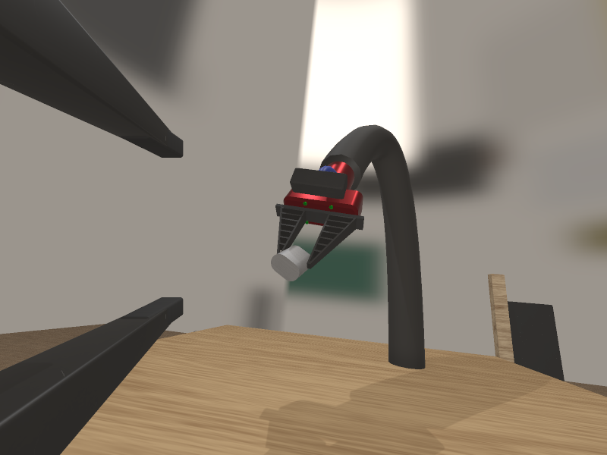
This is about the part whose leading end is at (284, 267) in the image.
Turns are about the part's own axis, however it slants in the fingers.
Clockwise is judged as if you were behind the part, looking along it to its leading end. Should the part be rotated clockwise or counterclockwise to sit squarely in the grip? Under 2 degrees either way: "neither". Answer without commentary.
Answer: clockwise
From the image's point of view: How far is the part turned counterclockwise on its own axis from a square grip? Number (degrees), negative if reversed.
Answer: -27
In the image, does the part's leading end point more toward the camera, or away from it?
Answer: toward
